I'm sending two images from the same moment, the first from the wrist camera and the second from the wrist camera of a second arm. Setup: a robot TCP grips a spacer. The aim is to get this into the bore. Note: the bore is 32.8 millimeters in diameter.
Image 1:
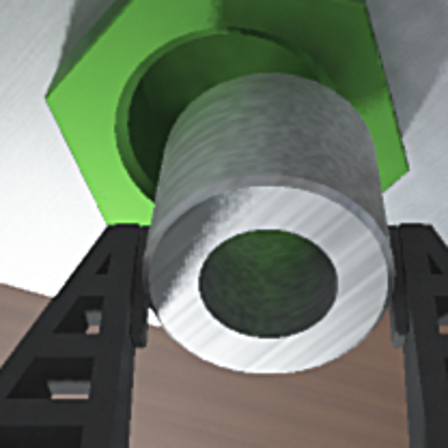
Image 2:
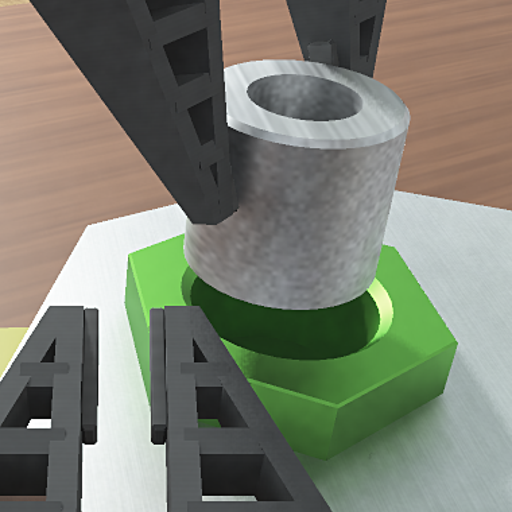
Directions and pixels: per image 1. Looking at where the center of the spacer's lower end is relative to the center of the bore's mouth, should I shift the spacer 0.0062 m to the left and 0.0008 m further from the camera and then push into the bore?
Yes. It's already straight, so go ahead.
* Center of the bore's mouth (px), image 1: [230, 135]
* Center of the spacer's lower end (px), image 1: [270, 169]
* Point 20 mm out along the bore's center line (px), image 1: [225, 204]
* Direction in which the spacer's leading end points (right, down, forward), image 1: [0.01, -0.55, 0.83]
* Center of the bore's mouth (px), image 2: [286, 294]
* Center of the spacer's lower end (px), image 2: [279, 255]
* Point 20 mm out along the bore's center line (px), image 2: [304, 192]
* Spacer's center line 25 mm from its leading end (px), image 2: [302, 112]
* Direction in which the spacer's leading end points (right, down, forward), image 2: [-0.06, 0.84, 0.55]
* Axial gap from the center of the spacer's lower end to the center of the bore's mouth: 0.0111 m
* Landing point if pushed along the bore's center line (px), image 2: [269, 311]
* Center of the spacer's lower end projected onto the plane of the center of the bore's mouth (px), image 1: [270, 132]

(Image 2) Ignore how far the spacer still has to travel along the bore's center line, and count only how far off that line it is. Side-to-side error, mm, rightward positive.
-2.3 mm
